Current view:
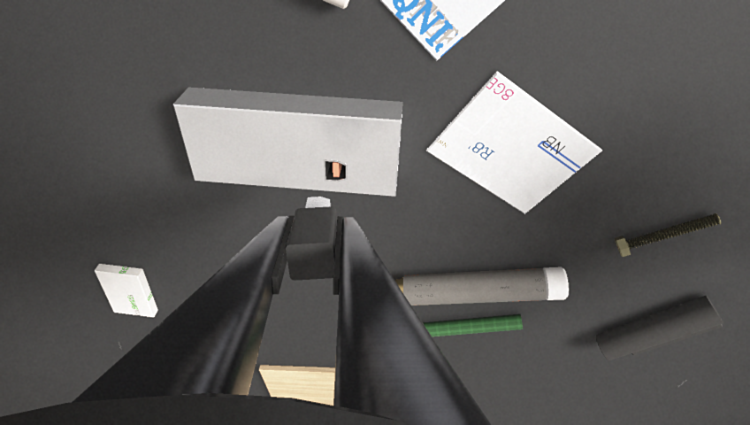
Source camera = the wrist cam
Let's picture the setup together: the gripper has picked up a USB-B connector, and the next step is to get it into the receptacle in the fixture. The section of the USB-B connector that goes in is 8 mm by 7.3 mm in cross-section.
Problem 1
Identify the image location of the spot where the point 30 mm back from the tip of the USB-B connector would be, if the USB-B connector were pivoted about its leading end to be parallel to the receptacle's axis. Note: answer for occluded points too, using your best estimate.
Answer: (301, 272)

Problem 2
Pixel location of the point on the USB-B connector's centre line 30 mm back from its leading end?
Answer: (312, 251)

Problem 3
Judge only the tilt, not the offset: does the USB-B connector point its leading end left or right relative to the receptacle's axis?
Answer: Left

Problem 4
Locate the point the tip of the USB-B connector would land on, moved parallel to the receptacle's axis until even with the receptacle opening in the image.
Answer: (331, 165)

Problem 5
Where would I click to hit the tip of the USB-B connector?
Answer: (319, 207)

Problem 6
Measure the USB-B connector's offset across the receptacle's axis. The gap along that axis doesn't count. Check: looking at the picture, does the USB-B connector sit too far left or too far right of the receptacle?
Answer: Too far left

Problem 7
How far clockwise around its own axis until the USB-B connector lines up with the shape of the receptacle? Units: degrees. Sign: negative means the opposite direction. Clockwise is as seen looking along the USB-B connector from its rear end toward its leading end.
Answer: 5

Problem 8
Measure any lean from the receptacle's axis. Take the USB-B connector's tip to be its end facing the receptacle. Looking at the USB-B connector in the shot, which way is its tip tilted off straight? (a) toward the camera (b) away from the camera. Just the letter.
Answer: b

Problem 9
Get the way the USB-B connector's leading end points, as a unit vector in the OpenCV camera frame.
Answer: [-0.04, -0.42, 0.91]

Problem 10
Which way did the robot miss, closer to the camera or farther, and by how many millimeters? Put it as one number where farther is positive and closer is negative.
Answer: -1.8 mm
